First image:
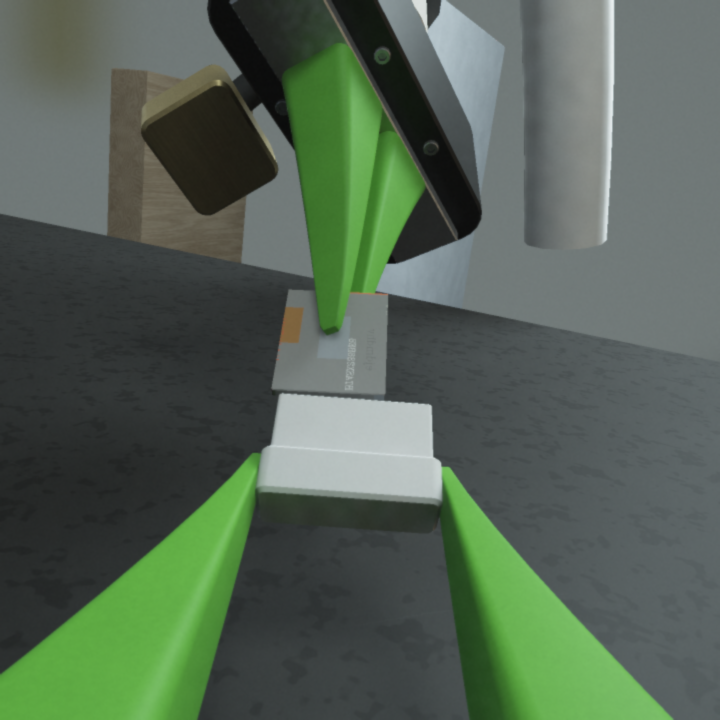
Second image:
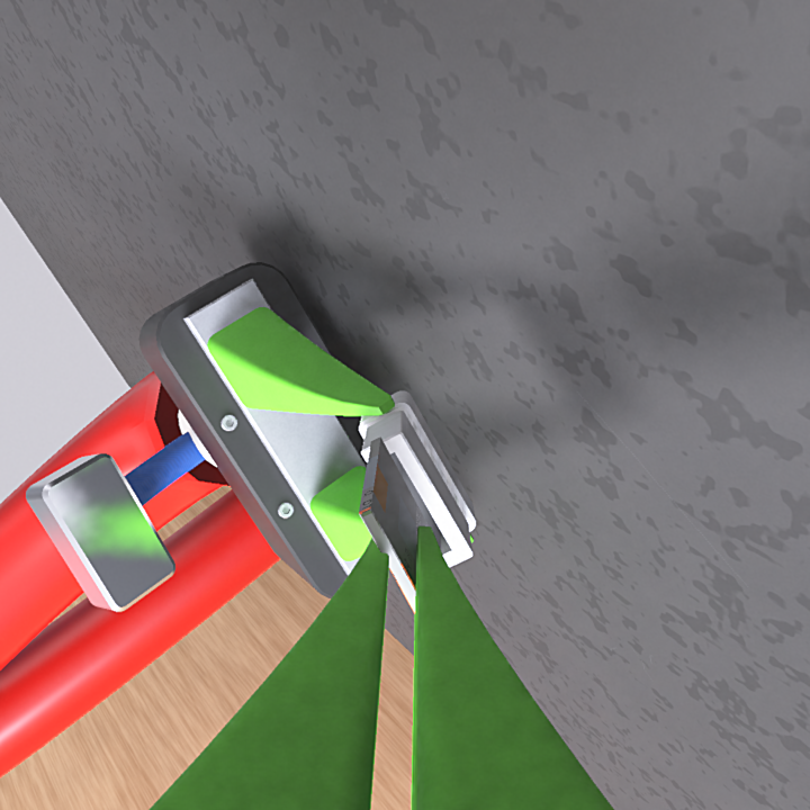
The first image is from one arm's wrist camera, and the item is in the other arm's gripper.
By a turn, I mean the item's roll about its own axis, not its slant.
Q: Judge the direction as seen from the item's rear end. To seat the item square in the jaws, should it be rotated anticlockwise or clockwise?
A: clockwise
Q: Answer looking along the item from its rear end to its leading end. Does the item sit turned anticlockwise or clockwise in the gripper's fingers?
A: anticlockwise
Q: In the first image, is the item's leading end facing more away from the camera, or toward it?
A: toward
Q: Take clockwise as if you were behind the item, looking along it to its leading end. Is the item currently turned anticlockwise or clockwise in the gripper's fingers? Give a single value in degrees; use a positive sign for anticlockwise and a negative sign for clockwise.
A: 30
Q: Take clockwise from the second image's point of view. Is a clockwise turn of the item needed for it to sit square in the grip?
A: yes
